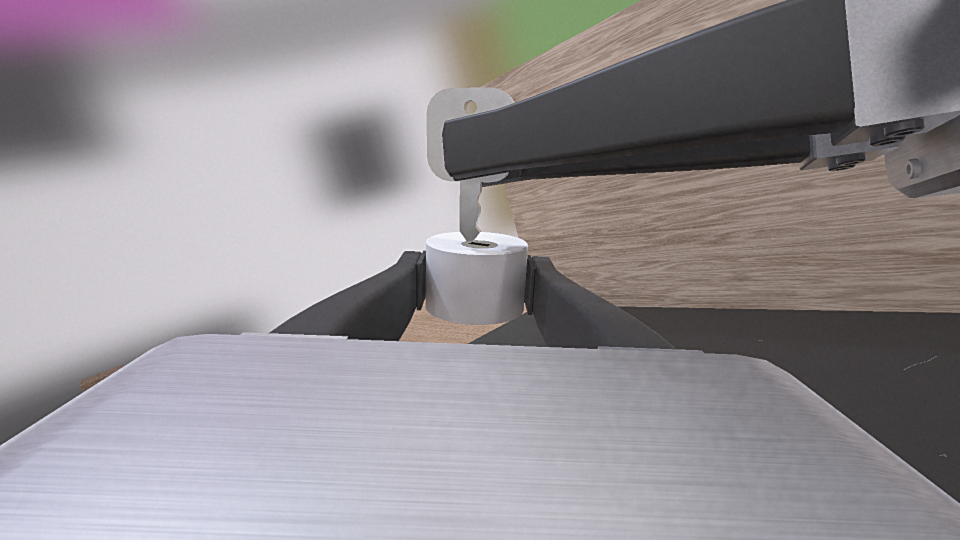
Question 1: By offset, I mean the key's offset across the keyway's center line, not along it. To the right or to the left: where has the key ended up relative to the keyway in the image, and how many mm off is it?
To the left, 3.0 mm

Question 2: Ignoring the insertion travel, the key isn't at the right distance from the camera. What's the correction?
Move it farther from the camera.

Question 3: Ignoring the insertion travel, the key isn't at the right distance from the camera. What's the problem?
It's too close to the camera.
